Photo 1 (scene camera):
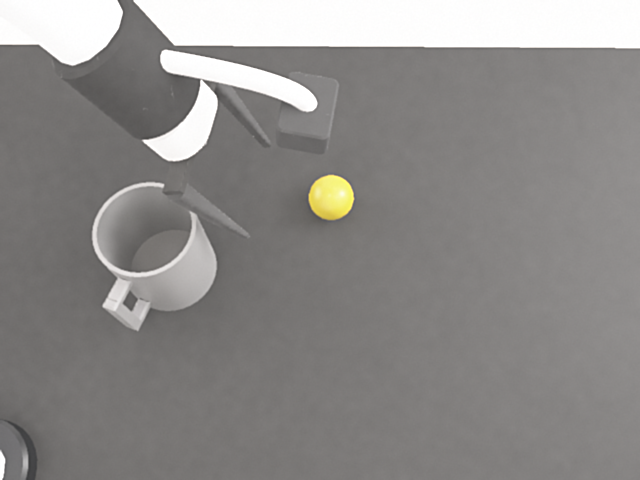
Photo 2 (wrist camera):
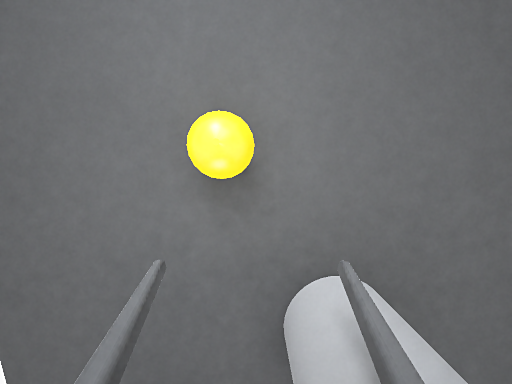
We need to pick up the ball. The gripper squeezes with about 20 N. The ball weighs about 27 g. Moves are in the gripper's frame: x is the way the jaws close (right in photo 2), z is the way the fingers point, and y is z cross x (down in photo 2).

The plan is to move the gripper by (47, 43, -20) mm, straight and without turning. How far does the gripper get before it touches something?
About 16 mm

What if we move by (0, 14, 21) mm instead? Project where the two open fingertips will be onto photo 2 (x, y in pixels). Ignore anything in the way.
(180, 253) and (324, 254)

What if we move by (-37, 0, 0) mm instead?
(96, 263) and (270, 265)

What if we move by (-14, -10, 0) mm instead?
(133, 250) and (314, 251)

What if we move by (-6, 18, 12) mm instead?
(167, 269) and (317, 270)

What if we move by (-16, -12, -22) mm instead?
(105, 285) and (323, 286)

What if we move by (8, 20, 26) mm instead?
(196, 255) and (332, 256)

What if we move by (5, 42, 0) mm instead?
(185, 311) and (332, 311)

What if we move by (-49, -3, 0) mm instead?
(71, 259) and (248, 260)
